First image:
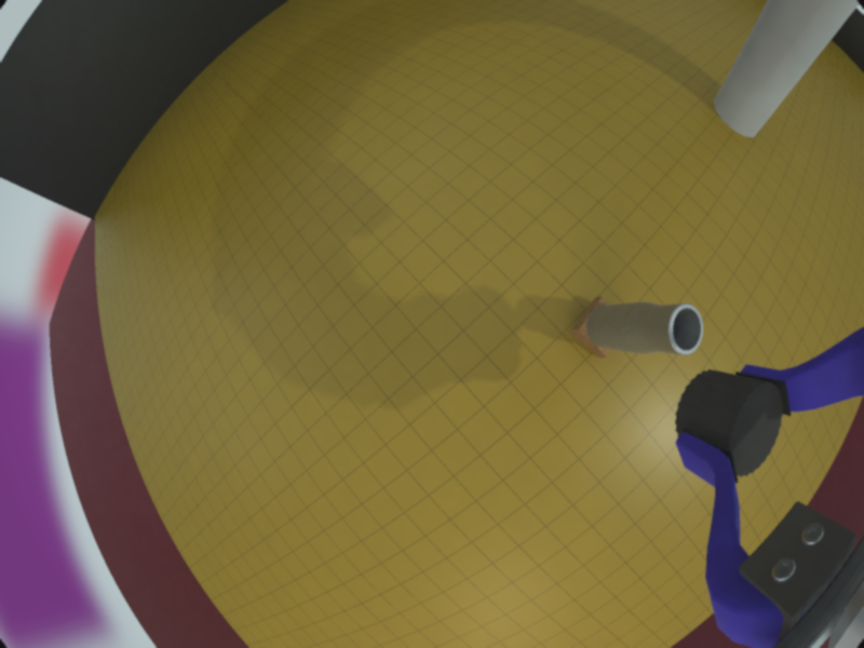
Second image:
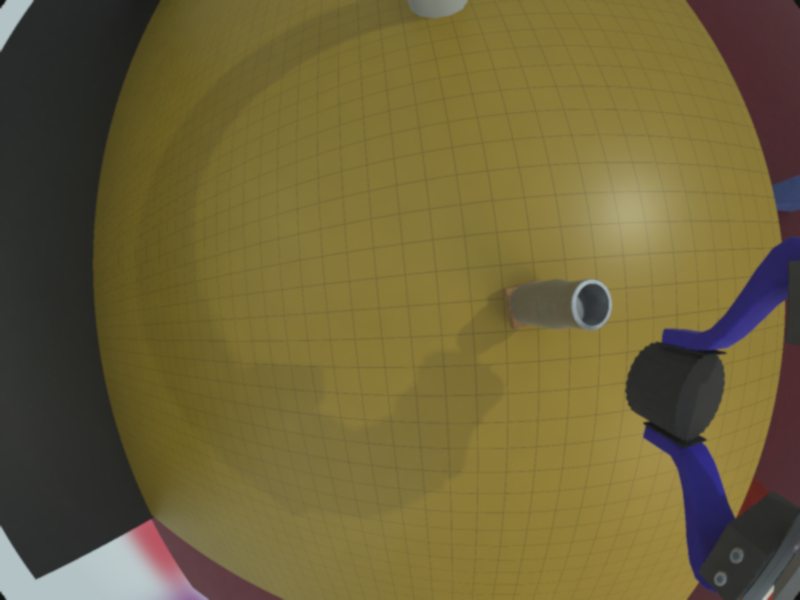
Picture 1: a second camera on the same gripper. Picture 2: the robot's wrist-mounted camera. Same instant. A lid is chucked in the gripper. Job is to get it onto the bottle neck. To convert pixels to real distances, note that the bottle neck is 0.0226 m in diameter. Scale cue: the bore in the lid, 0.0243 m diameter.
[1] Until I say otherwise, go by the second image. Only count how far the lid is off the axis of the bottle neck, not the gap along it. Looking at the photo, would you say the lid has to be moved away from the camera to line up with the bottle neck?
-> No
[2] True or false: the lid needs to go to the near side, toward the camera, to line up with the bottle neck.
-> True
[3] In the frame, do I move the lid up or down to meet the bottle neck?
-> up
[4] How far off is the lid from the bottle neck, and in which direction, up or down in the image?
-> 25.6 mm down
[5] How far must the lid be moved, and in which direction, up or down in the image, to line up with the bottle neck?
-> 25.6 mm up
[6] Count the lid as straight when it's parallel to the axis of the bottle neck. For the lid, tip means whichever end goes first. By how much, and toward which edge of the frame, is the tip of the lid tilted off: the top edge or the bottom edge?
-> 2.1° toward the top edge
